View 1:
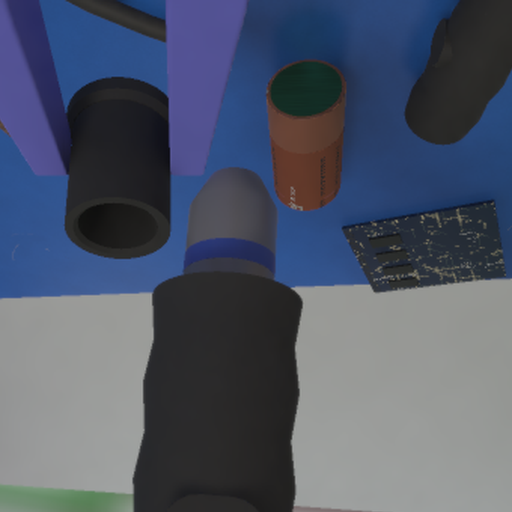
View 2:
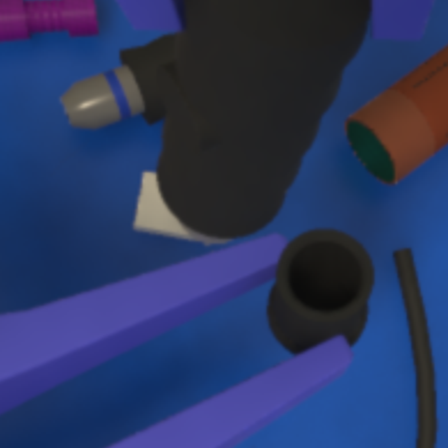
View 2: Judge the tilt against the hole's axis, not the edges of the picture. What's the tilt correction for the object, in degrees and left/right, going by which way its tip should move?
9° right
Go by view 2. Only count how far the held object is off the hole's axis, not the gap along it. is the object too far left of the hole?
yes
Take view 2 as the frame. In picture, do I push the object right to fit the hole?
Yes
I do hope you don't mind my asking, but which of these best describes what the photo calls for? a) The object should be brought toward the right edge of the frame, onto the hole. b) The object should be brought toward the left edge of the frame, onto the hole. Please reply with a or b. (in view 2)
a
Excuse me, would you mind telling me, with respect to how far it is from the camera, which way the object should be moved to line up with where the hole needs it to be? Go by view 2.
Nearer the camera
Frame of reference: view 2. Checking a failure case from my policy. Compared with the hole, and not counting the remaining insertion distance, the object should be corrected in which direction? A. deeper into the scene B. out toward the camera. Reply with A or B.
B
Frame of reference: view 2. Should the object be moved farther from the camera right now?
No
